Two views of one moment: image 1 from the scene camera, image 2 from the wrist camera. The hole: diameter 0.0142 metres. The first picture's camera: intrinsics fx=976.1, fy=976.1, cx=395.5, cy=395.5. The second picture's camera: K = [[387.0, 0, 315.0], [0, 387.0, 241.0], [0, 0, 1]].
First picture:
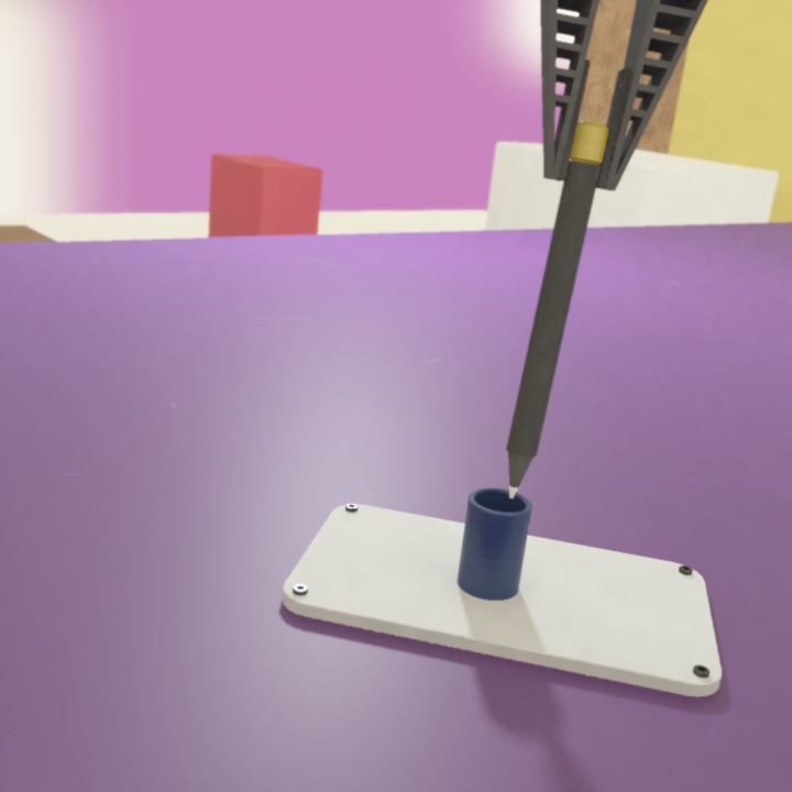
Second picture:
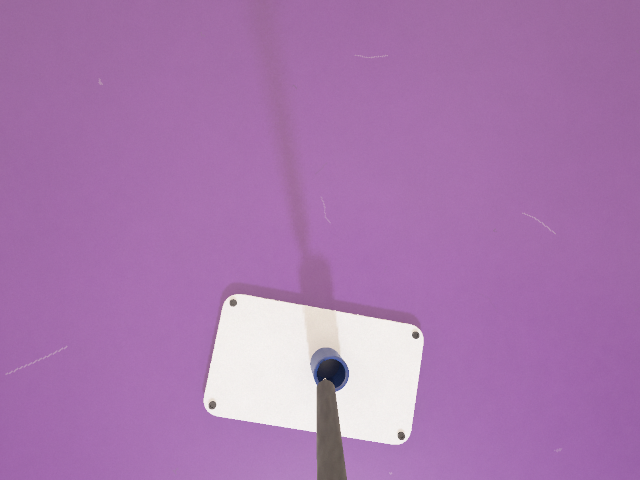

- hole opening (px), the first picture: (500, 500)
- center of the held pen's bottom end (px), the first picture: (511, 497)
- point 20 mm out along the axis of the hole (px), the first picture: (510, 432)
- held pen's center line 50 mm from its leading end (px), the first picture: (550, 320)
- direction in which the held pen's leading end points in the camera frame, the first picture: [-0.18, 0.96, 0.21]
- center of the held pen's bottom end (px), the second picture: (325, 379)
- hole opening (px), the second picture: (331, 374)
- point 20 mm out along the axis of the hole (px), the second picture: (336, 384)
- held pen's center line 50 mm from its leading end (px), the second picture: (328, 428)
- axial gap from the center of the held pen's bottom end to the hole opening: 0.2 mm
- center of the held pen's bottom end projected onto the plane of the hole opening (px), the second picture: (324, 378)
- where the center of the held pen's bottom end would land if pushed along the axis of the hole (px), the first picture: (511, 498)
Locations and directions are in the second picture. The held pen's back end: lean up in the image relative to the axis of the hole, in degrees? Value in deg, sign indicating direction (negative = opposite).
-6.5
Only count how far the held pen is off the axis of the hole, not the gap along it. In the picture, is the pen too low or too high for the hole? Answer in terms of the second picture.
It's too low in the picture.
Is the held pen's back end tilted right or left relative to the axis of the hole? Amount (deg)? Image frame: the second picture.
left, 4.4 degrees
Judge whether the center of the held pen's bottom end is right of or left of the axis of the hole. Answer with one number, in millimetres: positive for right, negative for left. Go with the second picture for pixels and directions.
-3.2
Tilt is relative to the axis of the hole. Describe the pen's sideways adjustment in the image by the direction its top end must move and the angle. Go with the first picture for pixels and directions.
Left, 3.4°
